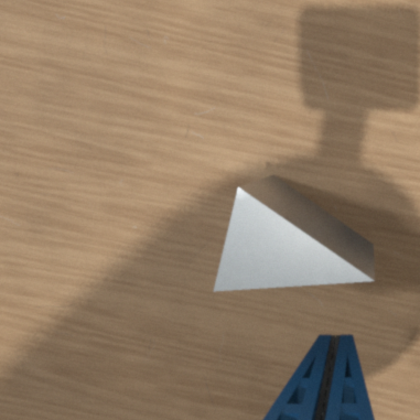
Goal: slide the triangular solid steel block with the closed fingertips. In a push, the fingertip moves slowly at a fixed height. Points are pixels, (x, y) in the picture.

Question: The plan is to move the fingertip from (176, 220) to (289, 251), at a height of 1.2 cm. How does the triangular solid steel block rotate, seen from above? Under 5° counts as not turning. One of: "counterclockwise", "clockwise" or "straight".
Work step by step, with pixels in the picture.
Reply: In the picture, it goes mostly right.
The center of mass is at (290, 236). Projected to the push's height, it's at (294, 231).
The push's line passes below the center of mass.
Pushing right, below the center of mass, turns it counterclockwise.
Answer: counterclockwise
